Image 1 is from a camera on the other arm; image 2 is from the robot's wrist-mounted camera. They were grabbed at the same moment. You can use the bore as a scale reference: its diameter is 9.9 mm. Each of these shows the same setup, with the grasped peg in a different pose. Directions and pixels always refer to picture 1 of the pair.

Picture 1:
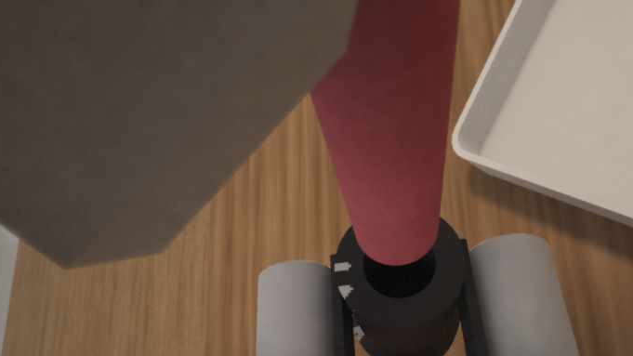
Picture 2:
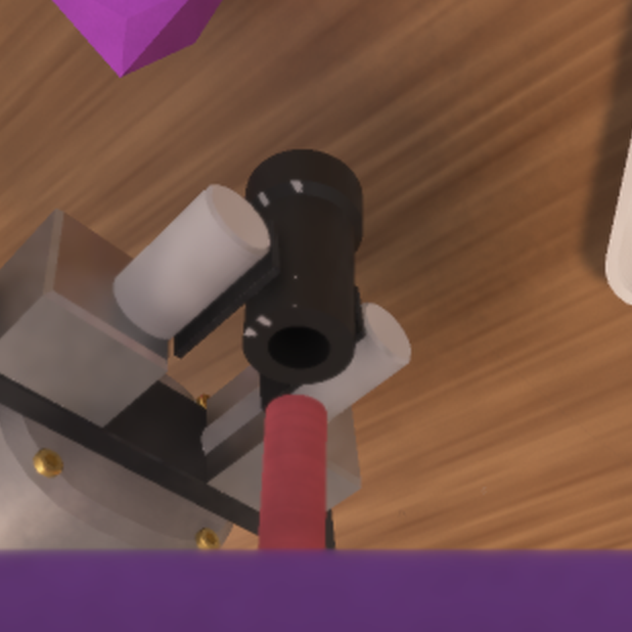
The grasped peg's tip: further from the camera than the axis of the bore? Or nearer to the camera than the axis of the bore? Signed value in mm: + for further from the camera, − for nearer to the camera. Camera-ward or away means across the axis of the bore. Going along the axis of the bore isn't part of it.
0
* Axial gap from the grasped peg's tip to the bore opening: 13 mm

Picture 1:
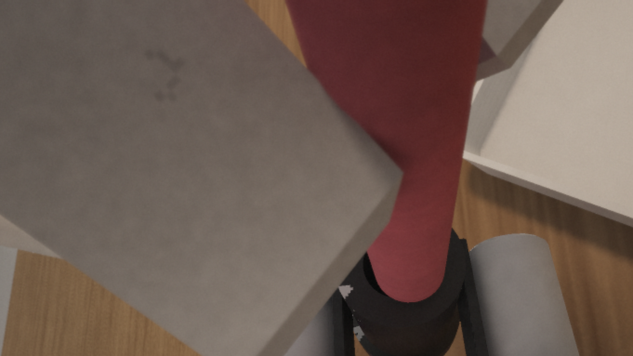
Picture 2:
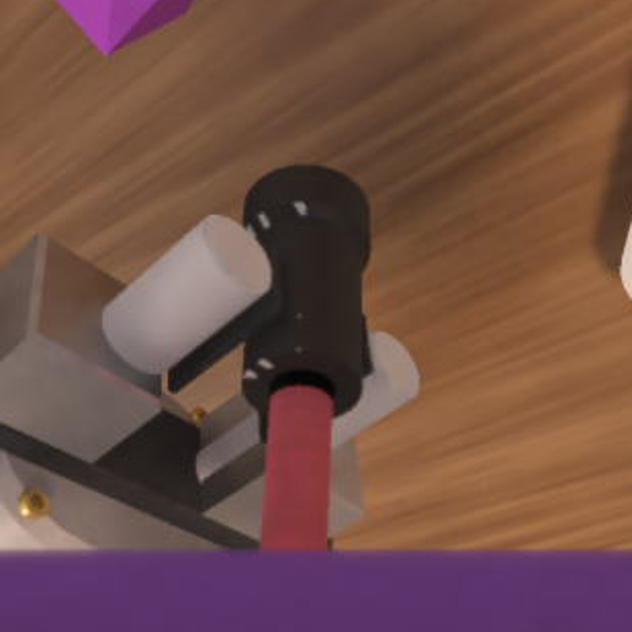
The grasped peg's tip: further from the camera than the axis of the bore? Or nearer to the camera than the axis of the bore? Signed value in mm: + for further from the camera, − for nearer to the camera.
-1
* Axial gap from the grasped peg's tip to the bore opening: 1 mm

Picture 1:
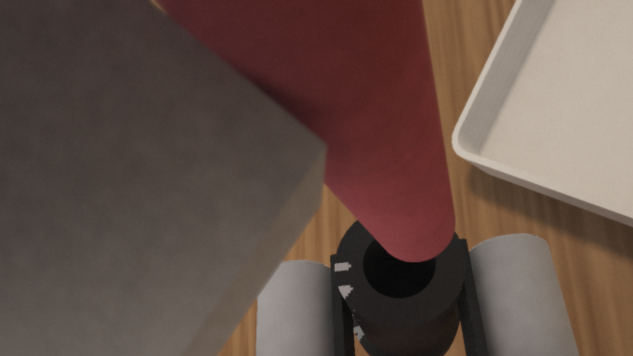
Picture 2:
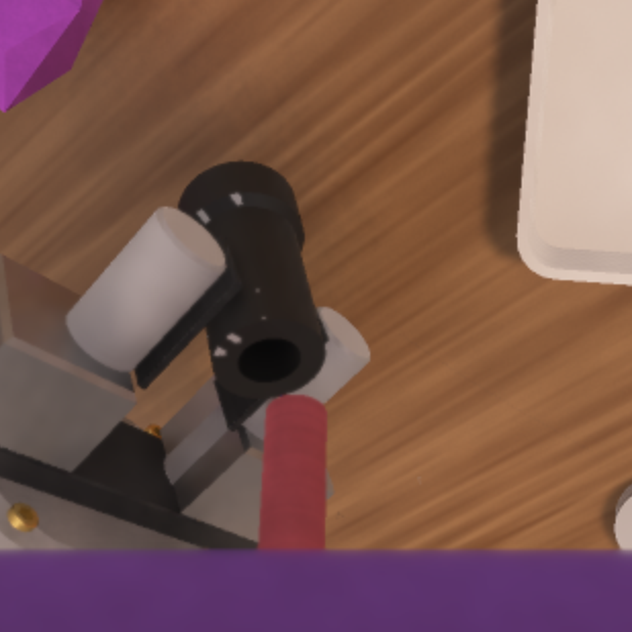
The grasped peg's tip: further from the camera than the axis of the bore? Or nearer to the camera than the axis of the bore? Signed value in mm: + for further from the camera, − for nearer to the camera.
+1
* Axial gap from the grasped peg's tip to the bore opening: 10 mm

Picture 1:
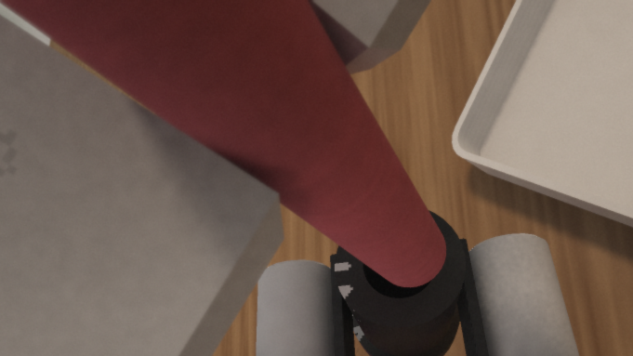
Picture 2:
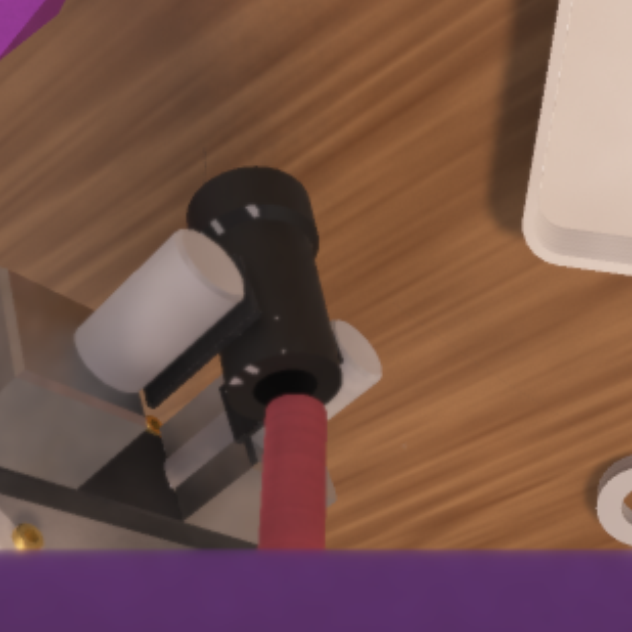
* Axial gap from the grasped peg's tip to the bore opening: 4 mm
